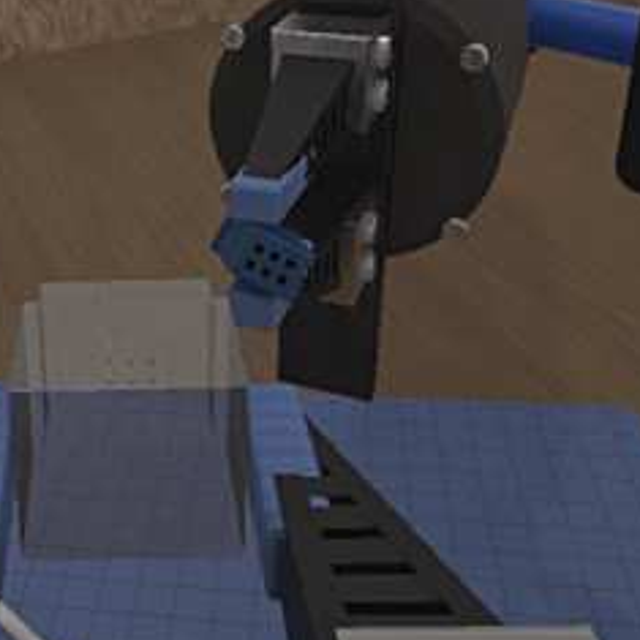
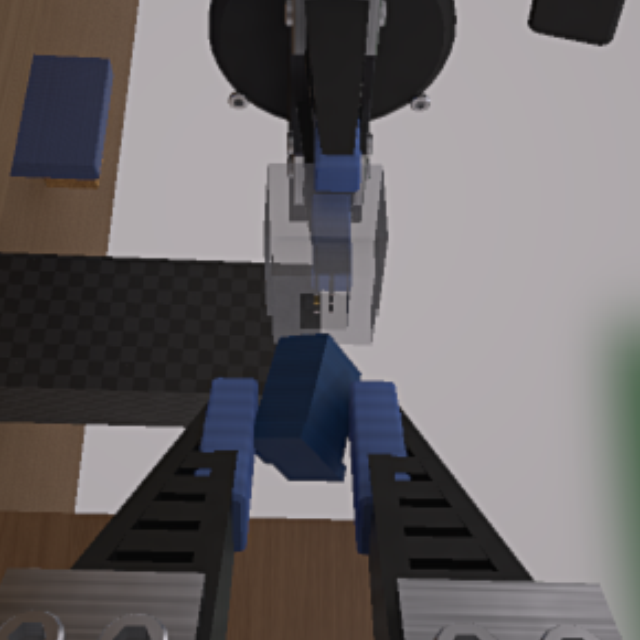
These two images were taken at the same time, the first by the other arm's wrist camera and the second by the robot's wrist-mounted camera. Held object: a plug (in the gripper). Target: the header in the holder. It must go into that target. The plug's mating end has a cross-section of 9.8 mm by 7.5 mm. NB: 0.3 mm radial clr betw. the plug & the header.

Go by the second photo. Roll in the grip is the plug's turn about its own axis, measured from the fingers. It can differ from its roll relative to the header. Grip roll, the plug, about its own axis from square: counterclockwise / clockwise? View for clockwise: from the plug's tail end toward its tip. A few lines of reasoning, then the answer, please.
Across its tip, its midline runs from (297, 355) to (346, 352)
Square in the fingers, that would run from (293, 347) to (349, 359)
So it's rolled about 29° counterclockwise
Final answer: Counterclockwise
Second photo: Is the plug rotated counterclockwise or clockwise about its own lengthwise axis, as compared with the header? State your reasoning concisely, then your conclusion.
Across its tip, its midline runs from (297, 355) to (346, 352)
Matched to the header, that would run from (293, 347) to (349, 359)
So it's rolled about 29° counterclockwise
Final answer: Counterclockwise
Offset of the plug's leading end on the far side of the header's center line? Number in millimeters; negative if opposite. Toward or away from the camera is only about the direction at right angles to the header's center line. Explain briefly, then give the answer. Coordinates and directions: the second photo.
The second photo: tip at (321, 353), header at (324, 312)
The first photo: tip at (272, 265), header at (126, 344)
Let g be the gap along the axis, d the offset away from the second photo's camera, and s the offset to the right in the second photo
s ≈ -0.4 mm
In the second photo it looks 5.5 mm out along the axis: 0.82 g + 0.57 d = 5.5
In the first photo it looks 20.7 mm across the axis (right is positive): -1.0 d + 0.03 s = 20.7
Solving: g = 21.1 mm, d = -20.7 mm
Final answer: -20.7
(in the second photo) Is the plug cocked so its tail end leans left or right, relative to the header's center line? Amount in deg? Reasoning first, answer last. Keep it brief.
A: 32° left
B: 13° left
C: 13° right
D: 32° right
Tip at (321, 353)
10 mm back along its center line: (303, 422)
If it were straight, that would be at (321, 423)
The difference has a component of 17.6 px left
At about 8.04 px/mm, that's 17.6 / 8.04 = 2.2 mm
Its tail end leans asin(2.2 / 10) = 13° that way, so its tip points right
Final answer: B
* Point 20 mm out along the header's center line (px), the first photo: (124, 266)
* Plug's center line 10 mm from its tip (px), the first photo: (259, 248)
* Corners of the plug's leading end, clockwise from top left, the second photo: (279, 335), (329, 331), (362, 371), (313, 374)
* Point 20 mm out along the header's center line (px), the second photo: (324, 421)
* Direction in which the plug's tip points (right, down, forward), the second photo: [0.24, -0.74, 0.62]
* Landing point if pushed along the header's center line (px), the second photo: (321, 232)
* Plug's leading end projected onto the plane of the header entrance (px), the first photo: (298, 348)
